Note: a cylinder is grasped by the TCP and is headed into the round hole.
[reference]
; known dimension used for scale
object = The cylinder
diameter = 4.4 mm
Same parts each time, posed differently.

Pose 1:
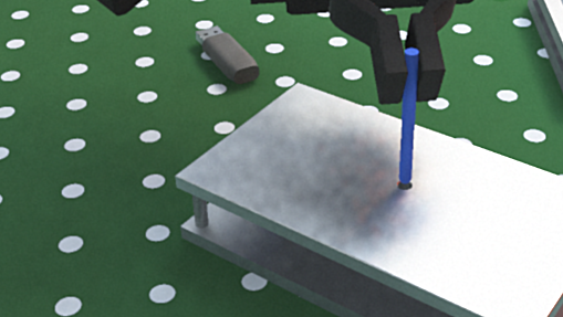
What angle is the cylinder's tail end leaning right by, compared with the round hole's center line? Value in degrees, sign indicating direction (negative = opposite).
0
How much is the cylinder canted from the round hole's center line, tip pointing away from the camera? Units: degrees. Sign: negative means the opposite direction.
0

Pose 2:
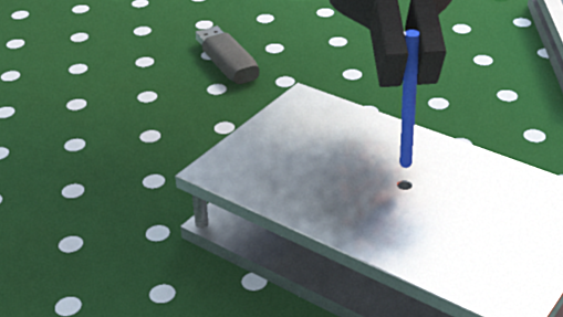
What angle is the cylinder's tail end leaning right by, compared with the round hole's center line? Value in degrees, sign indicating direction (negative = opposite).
0
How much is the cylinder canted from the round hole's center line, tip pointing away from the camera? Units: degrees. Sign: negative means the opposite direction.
0

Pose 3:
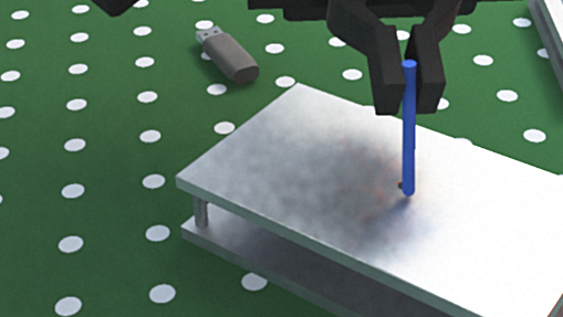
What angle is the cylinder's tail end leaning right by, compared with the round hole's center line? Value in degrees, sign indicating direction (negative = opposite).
-2
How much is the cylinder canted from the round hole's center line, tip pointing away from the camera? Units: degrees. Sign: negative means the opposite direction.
0

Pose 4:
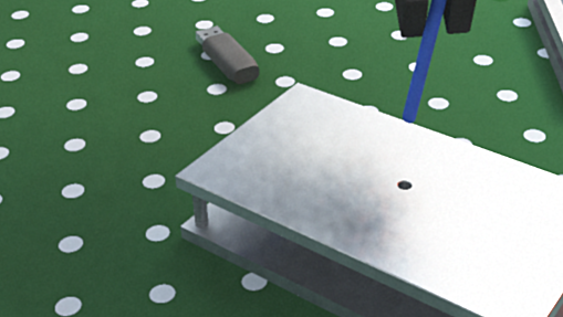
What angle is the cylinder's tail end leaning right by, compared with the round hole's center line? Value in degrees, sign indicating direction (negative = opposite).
10
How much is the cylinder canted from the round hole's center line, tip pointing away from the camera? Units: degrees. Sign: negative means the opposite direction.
-3

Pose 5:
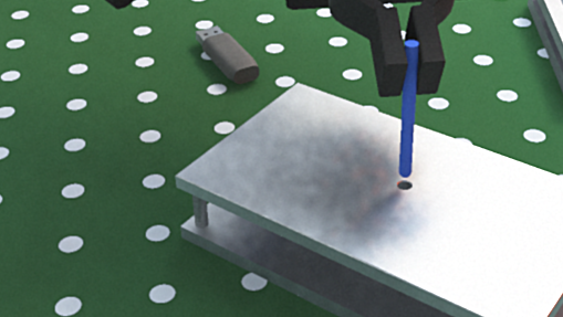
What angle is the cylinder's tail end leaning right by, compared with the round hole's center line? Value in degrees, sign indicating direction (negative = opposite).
0
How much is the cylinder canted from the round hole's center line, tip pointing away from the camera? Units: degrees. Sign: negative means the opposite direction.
-1

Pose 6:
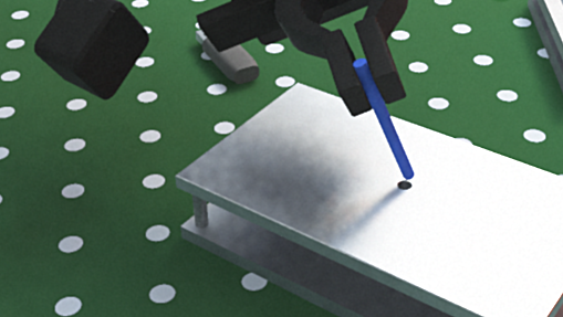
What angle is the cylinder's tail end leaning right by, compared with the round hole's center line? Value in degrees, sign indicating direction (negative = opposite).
-20
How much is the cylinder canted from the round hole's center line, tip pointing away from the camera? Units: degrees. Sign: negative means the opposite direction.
6

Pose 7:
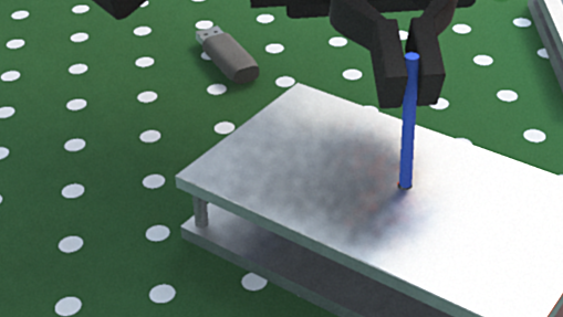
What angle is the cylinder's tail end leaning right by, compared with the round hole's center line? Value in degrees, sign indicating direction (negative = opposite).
0
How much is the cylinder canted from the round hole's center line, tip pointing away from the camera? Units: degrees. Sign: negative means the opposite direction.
0

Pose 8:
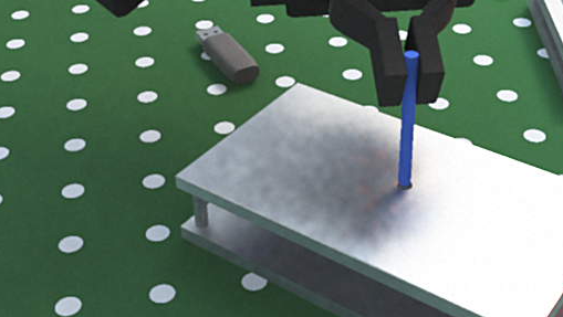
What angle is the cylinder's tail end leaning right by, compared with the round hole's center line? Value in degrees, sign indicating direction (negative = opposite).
0
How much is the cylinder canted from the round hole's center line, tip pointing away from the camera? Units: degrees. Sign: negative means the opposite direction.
0
